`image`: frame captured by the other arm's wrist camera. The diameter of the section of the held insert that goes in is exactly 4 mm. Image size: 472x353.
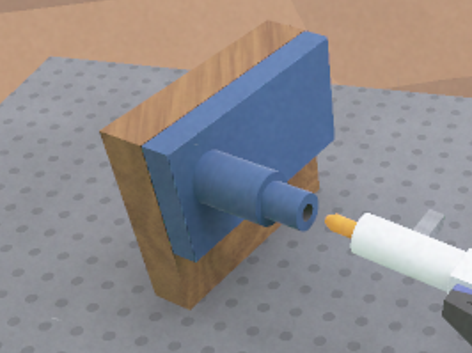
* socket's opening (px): (307, 212)
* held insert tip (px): (327, 219)
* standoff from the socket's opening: 5.3 mm
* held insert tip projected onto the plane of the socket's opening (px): (307, 212)
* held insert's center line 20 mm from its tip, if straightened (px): (404, 247)
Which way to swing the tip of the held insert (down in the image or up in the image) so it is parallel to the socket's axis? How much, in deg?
2° down
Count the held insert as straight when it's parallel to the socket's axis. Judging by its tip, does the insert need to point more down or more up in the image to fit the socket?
down
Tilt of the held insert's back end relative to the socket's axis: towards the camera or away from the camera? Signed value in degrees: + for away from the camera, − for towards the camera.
4
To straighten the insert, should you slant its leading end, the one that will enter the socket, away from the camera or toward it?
away
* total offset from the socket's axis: 0.0 mm
